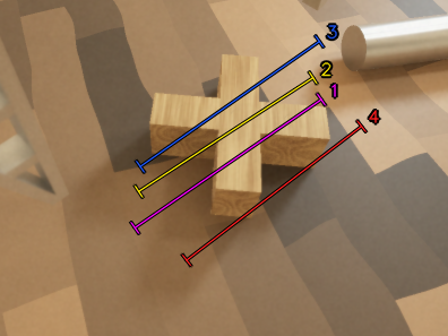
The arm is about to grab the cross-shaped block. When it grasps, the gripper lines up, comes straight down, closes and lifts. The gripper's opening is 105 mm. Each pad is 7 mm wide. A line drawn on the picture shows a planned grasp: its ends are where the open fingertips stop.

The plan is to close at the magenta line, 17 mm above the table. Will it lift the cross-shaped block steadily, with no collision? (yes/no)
yes
